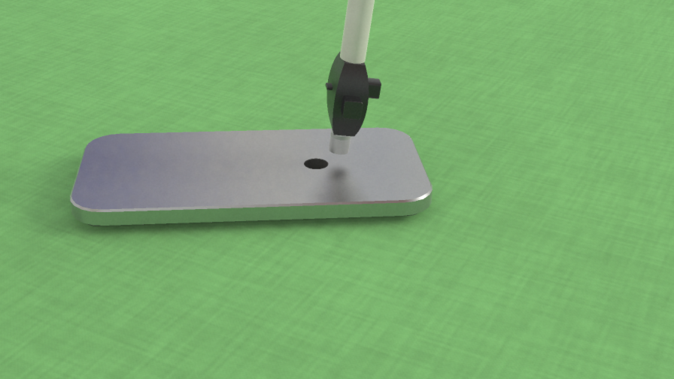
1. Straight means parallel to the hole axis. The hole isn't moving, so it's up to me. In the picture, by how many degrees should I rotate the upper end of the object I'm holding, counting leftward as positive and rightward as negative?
7°
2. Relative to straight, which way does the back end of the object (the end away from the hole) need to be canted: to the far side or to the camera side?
Camera side
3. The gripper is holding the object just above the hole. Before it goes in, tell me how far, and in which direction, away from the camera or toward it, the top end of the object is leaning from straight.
3 degrees, away from the camera
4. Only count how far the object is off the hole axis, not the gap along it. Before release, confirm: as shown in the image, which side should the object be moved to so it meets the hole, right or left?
Left
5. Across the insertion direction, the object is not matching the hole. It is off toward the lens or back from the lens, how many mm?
Back from the lens, 1.2 mm.
